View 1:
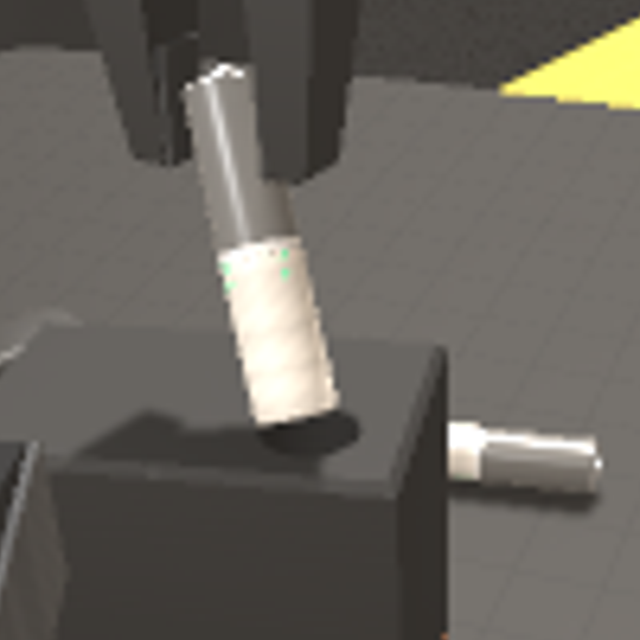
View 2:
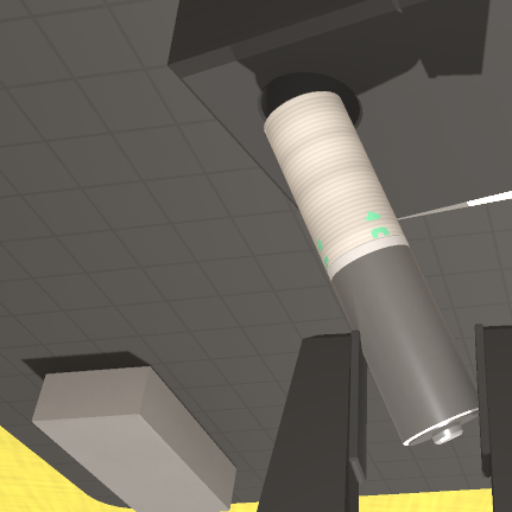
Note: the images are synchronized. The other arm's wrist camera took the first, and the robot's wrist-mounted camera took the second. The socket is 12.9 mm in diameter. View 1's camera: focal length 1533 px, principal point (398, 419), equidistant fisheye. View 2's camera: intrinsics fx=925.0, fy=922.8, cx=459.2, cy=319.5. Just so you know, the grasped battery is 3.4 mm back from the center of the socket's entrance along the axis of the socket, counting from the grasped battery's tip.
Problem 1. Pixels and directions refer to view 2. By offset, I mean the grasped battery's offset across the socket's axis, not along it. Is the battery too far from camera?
No
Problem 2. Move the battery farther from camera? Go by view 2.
Yes
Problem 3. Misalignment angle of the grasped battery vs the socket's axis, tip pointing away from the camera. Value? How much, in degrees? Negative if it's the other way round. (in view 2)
-12
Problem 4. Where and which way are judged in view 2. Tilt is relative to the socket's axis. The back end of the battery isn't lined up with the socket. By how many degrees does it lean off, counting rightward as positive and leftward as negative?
+27°
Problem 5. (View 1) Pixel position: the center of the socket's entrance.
(310, 429)
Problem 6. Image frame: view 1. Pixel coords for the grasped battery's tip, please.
(297, 417)
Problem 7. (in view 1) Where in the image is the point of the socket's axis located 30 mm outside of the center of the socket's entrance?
(298, 212)
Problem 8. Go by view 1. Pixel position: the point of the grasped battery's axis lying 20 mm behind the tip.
(262, 262)
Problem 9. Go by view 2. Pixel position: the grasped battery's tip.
(302, 113)
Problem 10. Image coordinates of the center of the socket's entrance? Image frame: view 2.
(310, 109)
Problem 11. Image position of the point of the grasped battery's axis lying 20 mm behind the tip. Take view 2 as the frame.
(364, 251)
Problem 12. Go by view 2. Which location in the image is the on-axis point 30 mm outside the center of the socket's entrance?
(294, 306)
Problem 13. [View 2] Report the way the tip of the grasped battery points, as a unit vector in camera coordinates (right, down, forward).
[-0.42, -0.89, 0.19]
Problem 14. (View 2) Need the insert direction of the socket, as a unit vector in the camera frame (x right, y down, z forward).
[-0.02, -0.87, 0.49]
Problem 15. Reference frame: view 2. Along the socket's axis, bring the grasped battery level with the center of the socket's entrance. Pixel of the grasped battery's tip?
(303, 93)
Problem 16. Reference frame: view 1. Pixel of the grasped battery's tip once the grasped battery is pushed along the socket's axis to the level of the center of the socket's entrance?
(299, 441)
